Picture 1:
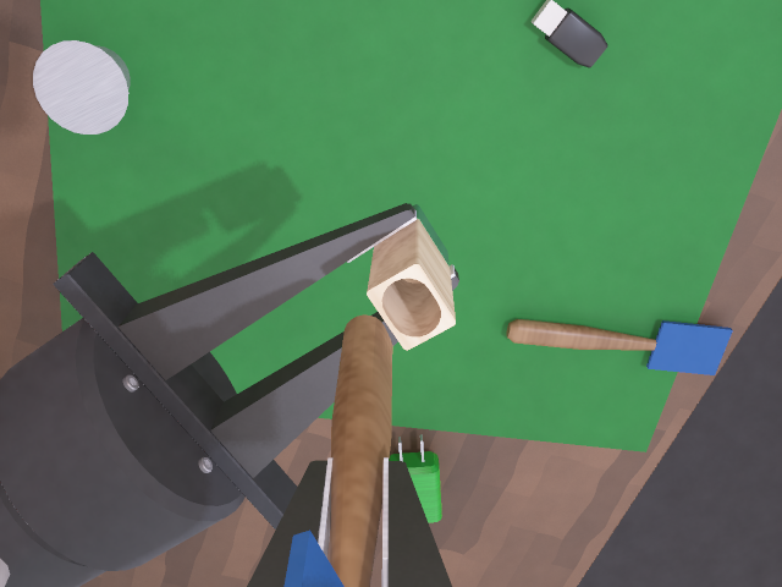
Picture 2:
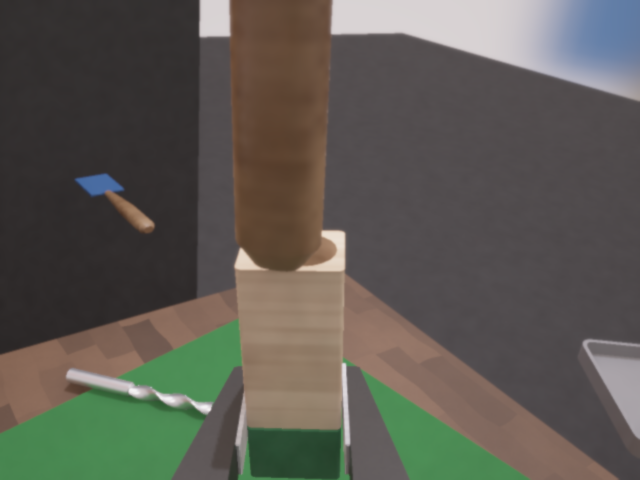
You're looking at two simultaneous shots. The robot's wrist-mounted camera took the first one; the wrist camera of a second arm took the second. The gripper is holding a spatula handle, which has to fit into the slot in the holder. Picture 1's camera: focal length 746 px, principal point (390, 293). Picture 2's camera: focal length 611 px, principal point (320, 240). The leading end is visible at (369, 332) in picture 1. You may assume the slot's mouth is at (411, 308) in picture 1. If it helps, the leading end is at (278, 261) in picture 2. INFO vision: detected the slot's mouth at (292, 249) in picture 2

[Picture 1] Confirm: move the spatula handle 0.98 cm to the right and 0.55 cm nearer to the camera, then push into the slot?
No. Twist the spatula handle 9° anticlockwise, as seen from its rear end. Then make that move, and push it straight in.

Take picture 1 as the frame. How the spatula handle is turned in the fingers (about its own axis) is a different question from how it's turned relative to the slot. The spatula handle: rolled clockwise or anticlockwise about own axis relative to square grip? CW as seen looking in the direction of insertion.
anticlockwise
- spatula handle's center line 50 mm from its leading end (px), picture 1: (359, 462)
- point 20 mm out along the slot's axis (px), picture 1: (411, 345)
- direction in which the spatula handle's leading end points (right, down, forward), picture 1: [0.01, -0.42, 0.91]
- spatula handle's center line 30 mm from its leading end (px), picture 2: (280, 72)
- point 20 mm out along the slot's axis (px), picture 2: (289, 142)
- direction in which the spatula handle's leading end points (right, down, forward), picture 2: [-0.04, 0.89, 0.46]
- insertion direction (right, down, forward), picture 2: [0.00, 0.89, 0.46]
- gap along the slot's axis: 0.38 cm
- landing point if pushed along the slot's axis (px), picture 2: (279, 281)
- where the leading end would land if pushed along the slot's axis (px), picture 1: (370, 325)
